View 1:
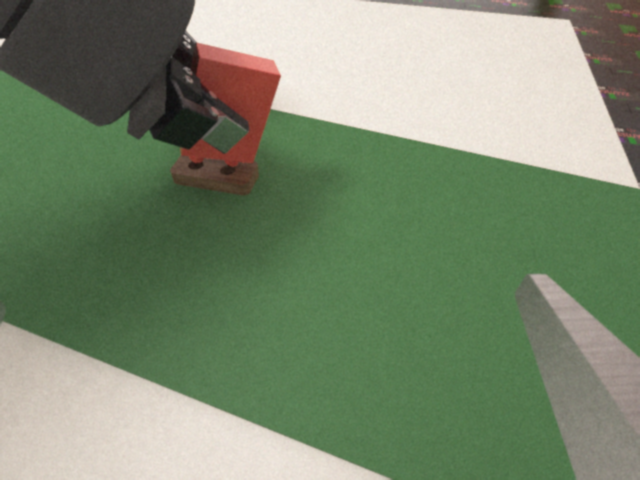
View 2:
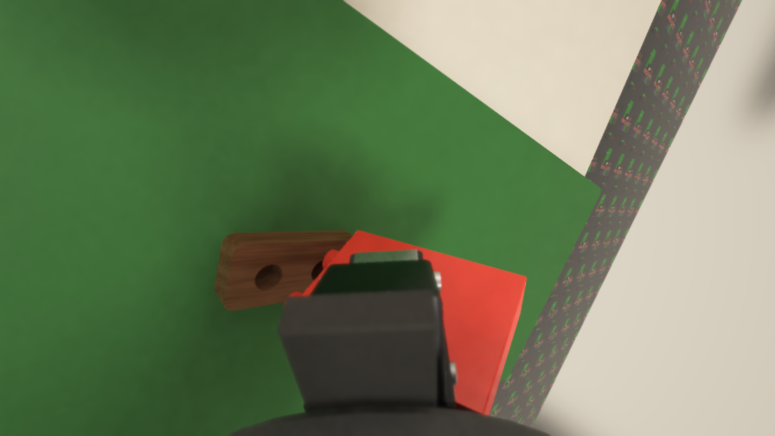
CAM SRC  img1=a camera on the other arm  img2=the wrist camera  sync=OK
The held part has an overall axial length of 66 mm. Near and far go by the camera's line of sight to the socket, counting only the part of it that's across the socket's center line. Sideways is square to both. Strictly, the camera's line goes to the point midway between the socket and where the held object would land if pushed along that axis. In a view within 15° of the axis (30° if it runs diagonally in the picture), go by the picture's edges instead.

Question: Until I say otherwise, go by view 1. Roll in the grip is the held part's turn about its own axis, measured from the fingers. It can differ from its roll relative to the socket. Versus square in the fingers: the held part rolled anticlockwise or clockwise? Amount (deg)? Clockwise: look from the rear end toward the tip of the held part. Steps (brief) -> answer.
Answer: Across its tip, its midline runs from [189, 158] to [237, 163]
Square in the fingers, that would run from [188, 156] to [237, 164]
So it's rolled about 5° anticlockwise
=> 5 degrees anticlockwise
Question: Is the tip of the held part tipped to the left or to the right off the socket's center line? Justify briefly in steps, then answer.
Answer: Tip at [213, 160]
50 mm back along its center line: [232, 86]
If it were straight, that would be at [197, 84]
The difference has a component of 34.1 px to the right
At about 1.92 px/mm, that's 34.1 / 1.92 = 17.8 mm
Its rear end leans asin(17.8 / 50) = 21° that way, so its tip points to the left
=> left
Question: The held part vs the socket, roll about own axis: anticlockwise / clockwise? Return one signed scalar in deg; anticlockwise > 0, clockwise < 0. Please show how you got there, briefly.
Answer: Across its tip, its midline runs from [189, 158] to [237, 163]
Matched to the socket, that would run from [191, 150] to [236, 170]
So it's rolled about 31° anticlockwise
=> 31
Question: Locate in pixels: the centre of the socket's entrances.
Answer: [211, 167]
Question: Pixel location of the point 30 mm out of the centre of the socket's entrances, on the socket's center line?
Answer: [202, 125]
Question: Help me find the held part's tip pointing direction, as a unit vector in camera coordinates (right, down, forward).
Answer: [-0.36, 0.69, 0.63]
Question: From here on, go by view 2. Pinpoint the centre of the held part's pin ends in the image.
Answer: [311, 280]
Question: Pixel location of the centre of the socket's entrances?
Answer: [297, 274]
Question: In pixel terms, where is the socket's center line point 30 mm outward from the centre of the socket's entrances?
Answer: [346, 323]
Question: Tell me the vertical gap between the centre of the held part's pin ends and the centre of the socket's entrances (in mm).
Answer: 5.5
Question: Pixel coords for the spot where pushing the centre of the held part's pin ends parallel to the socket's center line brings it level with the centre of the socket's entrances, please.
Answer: [303, 273]
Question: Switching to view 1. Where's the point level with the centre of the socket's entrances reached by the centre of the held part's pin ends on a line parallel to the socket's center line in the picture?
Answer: [215, 167]
